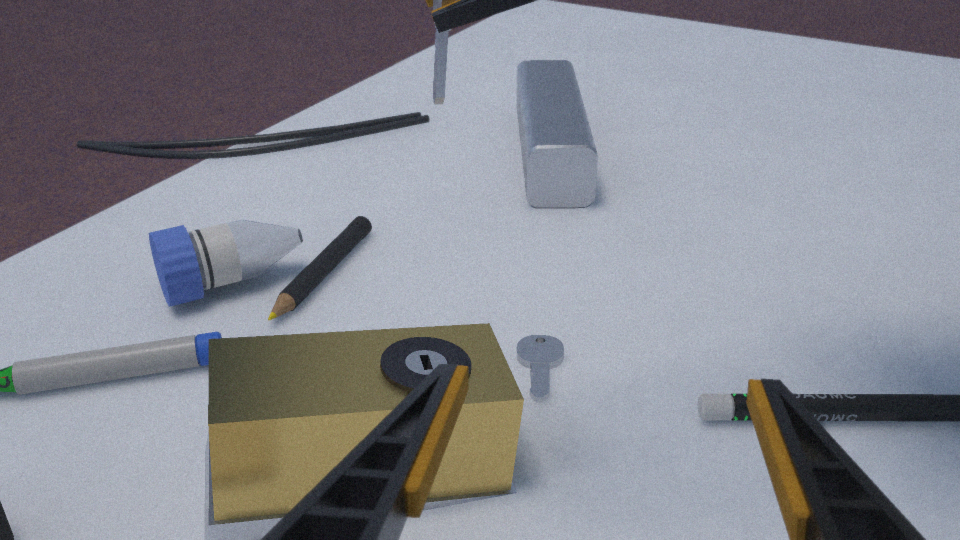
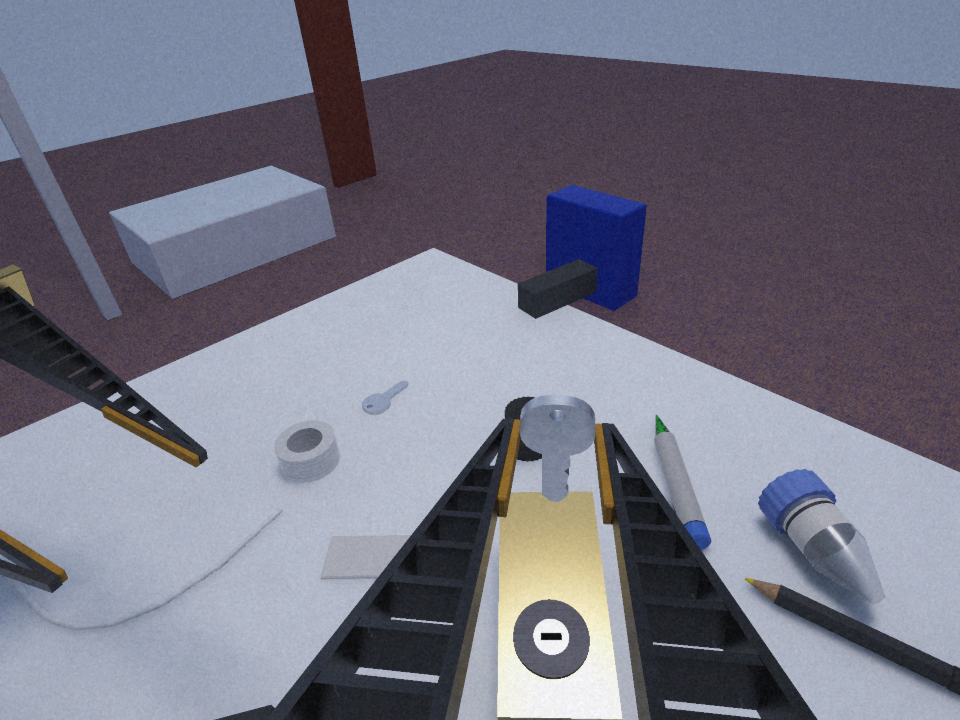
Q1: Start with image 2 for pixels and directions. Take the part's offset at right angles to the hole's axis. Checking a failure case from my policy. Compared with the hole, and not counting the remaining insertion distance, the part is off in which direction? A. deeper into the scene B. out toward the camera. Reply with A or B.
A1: A

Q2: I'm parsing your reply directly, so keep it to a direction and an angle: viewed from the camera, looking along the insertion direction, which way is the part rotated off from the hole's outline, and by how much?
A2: clockwise 5°

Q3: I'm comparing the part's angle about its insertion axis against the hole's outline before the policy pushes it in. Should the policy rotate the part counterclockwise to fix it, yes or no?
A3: Yes.

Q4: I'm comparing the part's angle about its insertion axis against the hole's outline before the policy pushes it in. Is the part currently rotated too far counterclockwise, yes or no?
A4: No.
